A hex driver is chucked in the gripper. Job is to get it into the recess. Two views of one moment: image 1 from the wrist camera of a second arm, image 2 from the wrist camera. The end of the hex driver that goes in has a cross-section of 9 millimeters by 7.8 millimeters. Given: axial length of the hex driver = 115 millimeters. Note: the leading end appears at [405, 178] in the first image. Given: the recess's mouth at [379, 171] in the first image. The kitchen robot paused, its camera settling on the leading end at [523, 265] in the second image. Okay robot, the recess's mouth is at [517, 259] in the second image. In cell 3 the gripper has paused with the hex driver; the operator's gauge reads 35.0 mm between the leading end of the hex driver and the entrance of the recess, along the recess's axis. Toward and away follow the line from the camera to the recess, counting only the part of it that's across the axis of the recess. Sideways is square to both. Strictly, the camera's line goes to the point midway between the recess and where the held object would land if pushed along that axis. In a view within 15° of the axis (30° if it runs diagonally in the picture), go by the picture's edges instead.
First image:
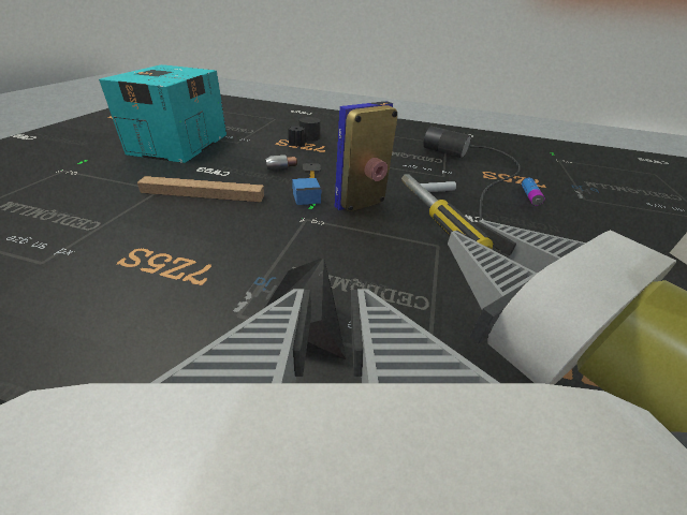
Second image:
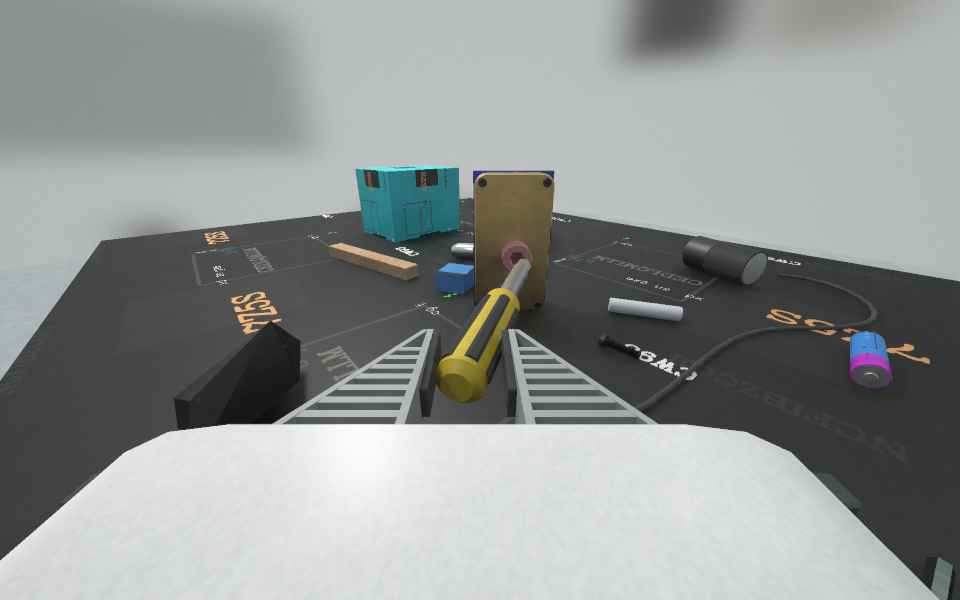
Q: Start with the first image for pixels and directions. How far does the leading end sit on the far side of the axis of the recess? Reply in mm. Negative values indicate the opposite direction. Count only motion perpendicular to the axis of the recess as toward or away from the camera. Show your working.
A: The first image: leading end at [405, 178], recess at [379, 171]
The second image: leading end at [523, 265], recess at [517, 259]
Let g be the gap along the axis, d the offset away from the first image's camera, and s the offset downward in the first image
s ≈ -6.5 mm
In the first image it looks 22.9 mm out along the axis: 0.73 g + 0.68 d + 0.01 s = 22.9
In the second image it looks 2.5 mm across the axis (right is positive): 0.63 d - 0.78 s = 2.5
Solving: g = 35.3 mm, d = -4.1 mm
=> -4.1
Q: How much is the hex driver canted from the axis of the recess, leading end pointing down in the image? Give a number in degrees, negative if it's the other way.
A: -8
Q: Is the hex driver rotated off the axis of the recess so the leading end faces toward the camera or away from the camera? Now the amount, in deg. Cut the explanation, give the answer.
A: away, 14°
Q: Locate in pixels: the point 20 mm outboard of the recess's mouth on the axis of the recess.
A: [393, 179]
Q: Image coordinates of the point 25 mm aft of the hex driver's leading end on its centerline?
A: [418, 190]
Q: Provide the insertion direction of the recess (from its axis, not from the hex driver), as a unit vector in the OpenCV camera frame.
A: [-0.56, -0.54, 0.63]
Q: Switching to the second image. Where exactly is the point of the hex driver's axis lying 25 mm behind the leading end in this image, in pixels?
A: [515, 279]
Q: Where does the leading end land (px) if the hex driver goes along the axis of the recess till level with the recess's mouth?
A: [517, 248]
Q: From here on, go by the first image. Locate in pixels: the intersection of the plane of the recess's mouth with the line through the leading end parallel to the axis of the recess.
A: [380, 164]
